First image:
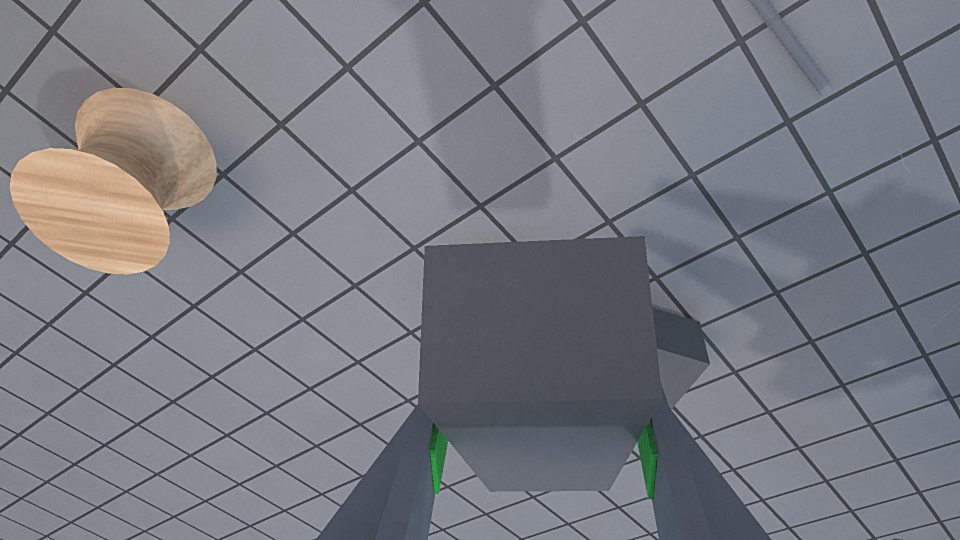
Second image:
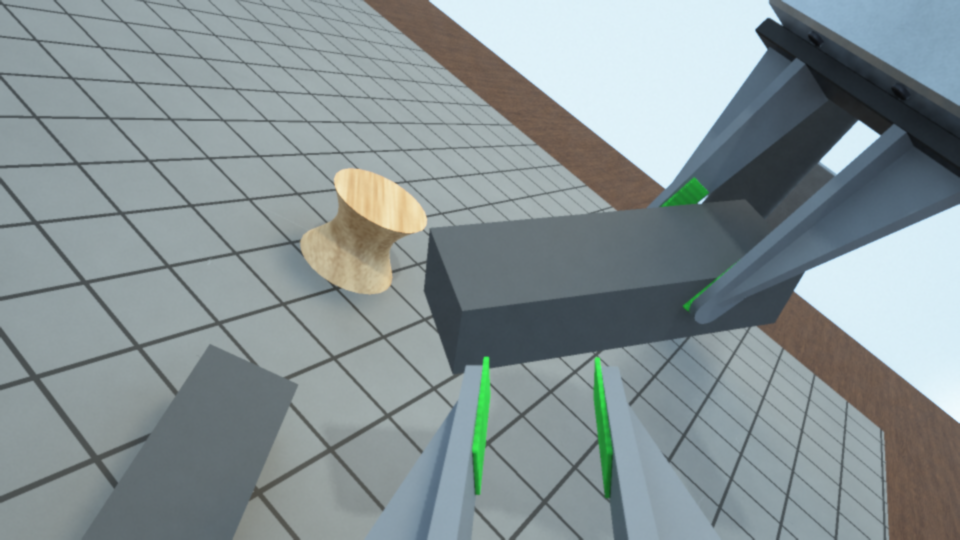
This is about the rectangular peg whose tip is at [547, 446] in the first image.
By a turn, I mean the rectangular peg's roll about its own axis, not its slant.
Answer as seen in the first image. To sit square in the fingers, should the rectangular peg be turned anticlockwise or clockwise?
Clockwise
